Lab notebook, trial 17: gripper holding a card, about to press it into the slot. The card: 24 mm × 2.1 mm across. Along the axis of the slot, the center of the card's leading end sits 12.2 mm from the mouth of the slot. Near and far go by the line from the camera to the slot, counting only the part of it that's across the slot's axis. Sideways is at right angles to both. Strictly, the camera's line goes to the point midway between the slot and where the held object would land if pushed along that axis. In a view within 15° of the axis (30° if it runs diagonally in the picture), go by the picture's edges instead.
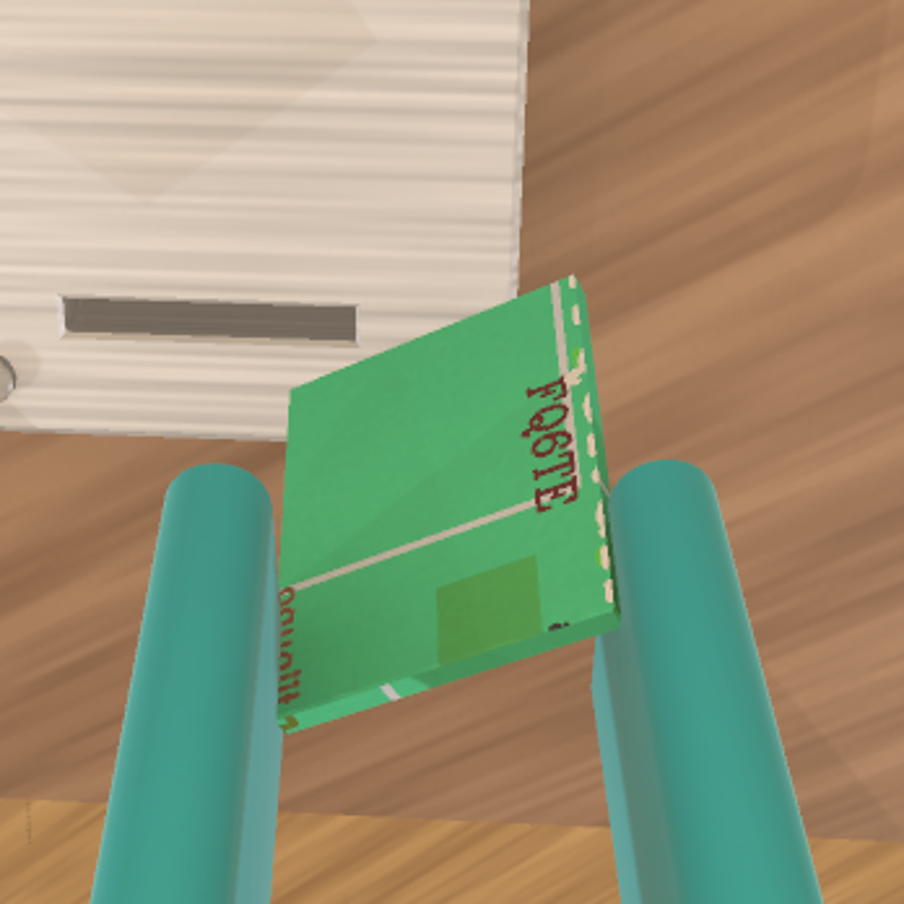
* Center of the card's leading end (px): x=433, y=341
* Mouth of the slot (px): x=208, y=321
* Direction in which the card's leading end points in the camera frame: [-0.01, -0.76, 0.65]
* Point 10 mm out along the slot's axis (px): x=185, y=364
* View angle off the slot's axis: 22°
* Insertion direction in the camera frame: [0.07, -0.49, 0.87]
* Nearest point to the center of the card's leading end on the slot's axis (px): x=179, y=374
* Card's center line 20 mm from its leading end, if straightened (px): x=415, y=448
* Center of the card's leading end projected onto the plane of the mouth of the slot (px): x=442, y=290
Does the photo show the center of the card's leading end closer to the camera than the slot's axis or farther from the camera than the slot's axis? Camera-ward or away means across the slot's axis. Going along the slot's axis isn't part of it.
Closer
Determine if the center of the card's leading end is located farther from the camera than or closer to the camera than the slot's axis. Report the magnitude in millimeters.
10 mm closer
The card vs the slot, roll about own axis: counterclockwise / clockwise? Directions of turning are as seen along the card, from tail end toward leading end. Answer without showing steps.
Counterclockwise
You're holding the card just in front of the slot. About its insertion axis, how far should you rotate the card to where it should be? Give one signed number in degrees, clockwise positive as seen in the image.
+27°
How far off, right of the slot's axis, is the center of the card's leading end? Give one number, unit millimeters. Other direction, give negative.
17
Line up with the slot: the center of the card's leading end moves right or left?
Left
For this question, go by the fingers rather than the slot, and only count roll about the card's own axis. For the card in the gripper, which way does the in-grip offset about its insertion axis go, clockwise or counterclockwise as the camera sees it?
counterclockwise
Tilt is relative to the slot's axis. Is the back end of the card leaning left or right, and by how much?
Right, 11°
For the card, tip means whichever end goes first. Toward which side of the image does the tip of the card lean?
Left
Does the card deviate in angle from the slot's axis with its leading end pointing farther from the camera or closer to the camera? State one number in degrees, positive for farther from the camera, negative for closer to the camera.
-18
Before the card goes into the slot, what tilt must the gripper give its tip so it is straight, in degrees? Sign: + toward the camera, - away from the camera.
-18°
